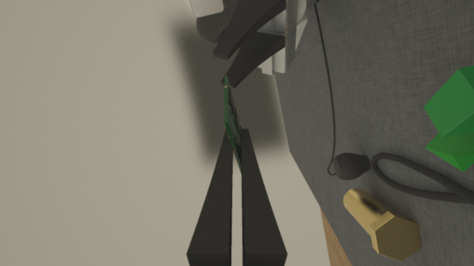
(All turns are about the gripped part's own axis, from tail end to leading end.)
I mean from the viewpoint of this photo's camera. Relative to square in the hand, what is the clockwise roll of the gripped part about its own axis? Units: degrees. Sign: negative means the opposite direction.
-13.1
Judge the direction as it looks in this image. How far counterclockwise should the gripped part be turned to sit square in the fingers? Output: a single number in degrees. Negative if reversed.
-13.1
